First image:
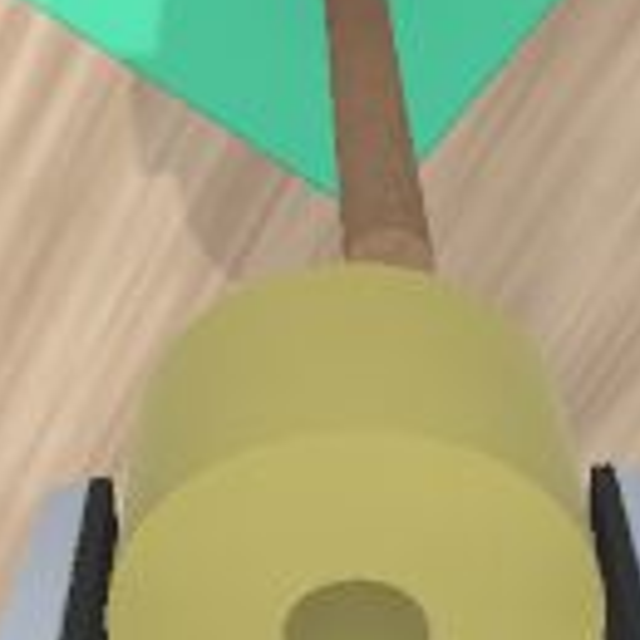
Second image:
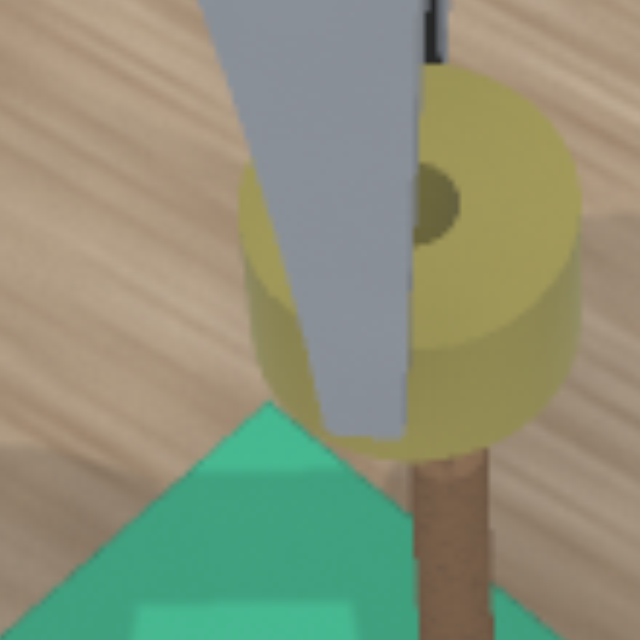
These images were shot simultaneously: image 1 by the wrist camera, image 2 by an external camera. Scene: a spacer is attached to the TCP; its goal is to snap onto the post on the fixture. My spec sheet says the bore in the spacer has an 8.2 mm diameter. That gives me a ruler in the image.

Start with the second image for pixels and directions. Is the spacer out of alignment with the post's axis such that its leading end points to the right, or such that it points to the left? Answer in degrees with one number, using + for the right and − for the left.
0

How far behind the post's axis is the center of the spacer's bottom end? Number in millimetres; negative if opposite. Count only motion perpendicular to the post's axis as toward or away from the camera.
-3.8

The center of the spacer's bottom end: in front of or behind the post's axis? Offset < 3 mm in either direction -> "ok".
In front

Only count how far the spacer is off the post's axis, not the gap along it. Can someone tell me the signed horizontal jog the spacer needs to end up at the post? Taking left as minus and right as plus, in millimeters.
+2.1 mm

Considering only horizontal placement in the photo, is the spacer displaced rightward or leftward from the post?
It's displaced leftward.

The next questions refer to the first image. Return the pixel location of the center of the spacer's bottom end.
(351, 450)

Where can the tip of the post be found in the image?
(390, 276)

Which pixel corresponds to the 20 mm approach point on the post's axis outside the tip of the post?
(409, 423)

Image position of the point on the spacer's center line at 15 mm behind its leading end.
(355, 603)

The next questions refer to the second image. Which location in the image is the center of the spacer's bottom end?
(416, 320)

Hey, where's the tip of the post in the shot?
(447, 438)

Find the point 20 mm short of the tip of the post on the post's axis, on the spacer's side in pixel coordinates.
(441, 313)

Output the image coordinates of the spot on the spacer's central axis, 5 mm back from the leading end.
(414, 288)

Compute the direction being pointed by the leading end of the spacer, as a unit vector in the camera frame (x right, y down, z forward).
[0.02, 0.48, 0.88]

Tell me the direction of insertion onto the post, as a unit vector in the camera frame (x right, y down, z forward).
[0.02, 0.50, 0.86]

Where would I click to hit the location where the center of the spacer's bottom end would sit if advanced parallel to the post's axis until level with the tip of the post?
(424, 476)

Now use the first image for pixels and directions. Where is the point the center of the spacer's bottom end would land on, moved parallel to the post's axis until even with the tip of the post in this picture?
(337, 261)
